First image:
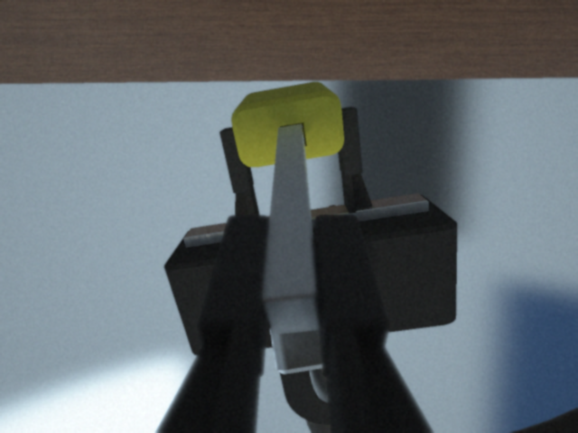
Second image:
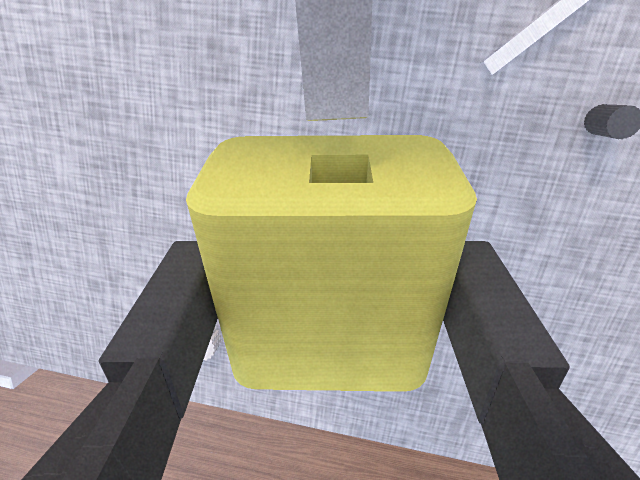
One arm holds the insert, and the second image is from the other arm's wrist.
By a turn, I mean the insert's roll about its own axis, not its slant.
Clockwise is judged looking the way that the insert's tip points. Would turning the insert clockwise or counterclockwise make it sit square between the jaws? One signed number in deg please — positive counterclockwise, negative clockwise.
-9
